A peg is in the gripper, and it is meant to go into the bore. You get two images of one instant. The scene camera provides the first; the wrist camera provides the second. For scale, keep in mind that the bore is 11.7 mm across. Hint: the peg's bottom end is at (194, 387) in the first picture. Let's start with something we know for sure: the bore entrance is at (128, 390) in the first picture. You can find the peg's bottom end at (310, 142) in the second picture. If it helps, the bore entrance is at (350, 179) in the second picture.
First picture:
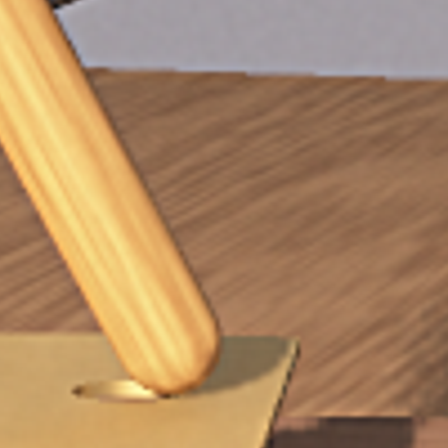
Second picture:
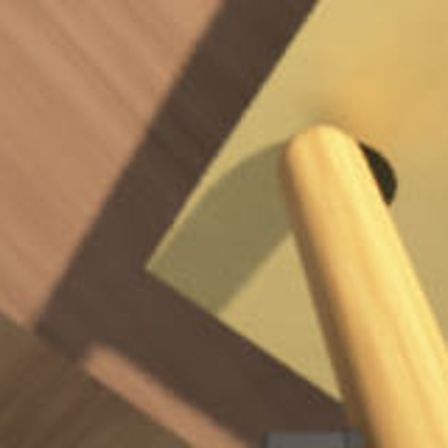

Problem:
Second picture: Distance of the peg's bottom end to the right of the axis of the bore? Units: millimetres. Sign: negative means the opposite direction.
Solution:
-6.3
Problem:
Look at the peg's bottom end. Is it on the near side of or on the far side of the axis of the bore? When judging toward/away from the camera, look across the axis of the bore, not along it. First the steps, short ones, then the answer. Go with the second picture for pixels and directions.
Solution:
The second picture: leading end at (310, 142), bore at (350, 179)
The first picture: leading end at (194, 387), bore at (128, 390)
Let g be the gap along the axis, d the offset away from the second picture's camera, and s the offset to the right in the second picture
s ≈ -6.3 mm
In the second picture it looks -2.6 mm out along the axis: 0.57 g + 0.82 d + 0.04 s = -2.6
In the first picture it looks 0.3 mm out along the axis: 0.98 g + 0.18 d - 0.02 s = 0.3
Solving: g = 0.8 mm, d = -3.4 mm
Answer: near side
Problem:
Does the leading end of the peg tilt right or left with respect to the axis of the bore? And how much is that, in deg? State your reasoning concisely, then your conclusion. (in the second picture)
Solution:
Leading end at (310, 142)
30 mm back along its center line: (382, 342)
If it were straight, that would be at (241, 300)
The difference has a component of 149.1 px right
At about 10.68 px/mm, that's 149.1 / 10.68 = 14.0 mm
Its back end leans asin(14.0 / 30) = 28° that way, so its leading end points left
Answer: left, 28 degrees
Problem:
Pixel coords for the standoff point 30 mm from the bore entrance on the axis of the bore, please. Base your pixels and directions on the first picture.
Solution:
(123, 90)
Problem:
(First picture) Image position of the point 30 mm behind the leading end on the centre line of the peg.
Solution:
(51, 121)
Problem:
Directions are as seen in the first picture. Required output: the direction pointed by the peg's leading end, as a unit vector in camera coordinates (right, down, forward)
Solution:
[0.46, 0.80, 0.39]
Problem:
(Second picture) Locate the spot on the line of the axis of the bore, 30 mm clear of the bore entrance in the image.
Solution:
(295, 347)
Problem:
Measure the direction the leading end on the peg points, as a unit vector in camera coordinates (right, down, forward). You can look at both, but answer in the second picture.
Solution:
[-0.12, -0.50, 0.86]
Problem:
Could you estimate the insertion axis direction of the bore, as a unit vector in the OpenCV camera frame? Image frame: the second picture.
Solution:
[0.34, -0.36, 0.87]
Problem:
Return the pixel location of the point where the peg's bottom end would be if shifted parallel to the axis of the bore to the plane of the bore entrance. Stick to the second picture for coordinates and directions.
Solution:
(311, 139)
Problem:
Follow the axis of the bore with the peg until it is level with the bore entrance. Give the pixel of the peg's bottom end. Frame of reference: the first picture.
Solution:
(194, 395)
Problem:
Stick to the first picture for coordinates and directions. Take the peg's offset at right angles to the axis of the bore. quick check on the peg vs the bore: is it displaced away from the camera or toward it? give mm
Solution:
toward the camera, 2.6 mm
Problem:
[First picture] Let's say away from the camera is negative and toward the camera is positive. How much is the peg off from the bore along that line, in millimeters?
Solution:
+2.6 mm
